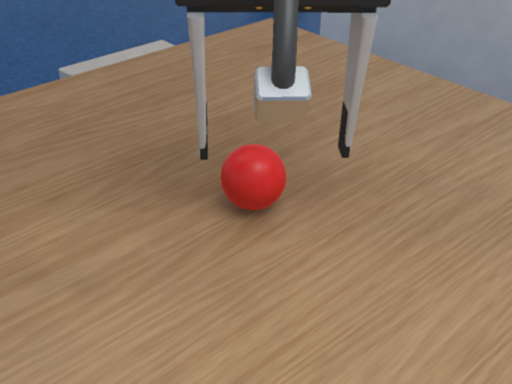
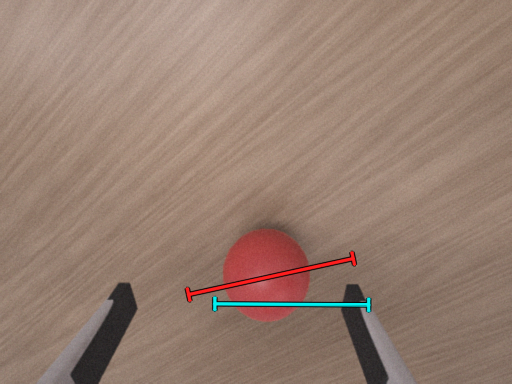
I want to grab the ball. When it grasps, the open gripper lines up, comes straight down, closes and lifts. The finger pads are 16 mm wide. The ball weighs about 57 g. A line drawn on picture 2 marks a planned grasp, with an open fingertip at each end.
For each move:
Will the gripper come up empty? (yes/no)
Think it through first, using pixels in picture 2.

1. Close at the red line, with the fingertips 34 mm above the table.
Open fingertips: (188, 294) and (353, 258)
Way in: clear.
The fingers overlap it by 23 mm from their tips.
Width at the pads: 54 mm
Once gripped, the pads press on it about 10° from head-on.
Weight: about 57 g
Center of mass: (266, 272), 1 mm horizontally from the middle of where it's gripped
The pads can hold that.
Answer: no
